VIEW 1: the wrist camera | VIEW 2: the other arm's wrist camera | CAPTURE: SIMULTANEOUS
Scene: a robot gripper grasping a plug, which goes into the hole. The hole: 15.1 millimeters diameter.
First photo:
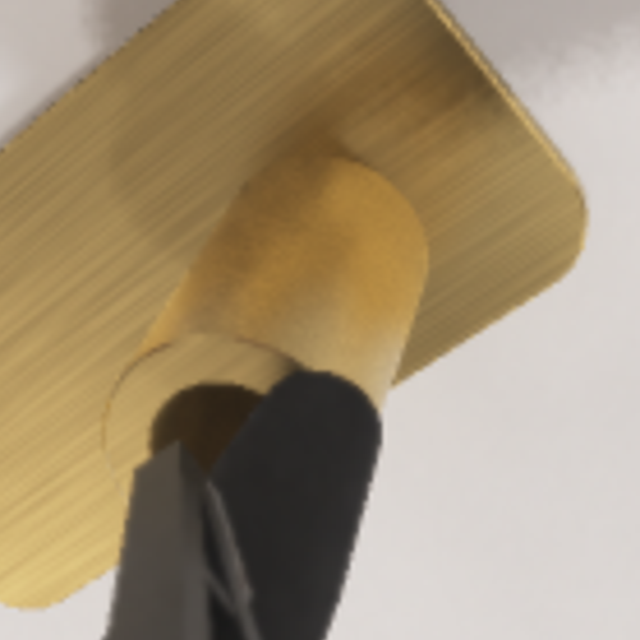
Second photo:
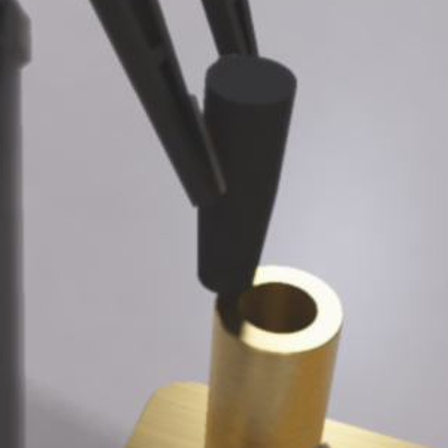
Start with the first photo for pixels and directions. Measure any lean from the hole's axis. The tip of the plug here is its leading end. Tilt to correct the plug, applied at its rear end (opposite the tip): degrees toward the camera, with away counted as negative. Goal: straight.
2°
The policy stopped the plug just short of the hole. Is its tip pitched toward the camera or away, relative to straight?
Its tip is pitched toward the camera.
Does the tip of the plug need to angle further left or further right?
Further left
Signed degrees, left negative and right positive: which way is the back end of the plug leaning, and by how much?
-2°
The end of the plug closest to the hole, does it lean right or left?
It leans right.
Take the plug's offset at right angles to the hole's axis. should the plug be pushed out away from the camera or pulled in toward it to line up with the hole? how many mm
pushed out away from the camera, 9 mm
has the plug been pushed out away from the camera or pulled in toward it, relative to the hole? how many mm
pulled in toward the camera, 9 mm
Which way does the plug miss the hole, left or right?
right
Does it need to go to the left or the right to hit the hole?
left
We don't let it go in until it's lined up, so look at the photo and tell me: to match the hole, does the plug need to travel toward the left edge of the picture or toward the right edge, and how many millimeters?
Toward the left edge, 7 mm
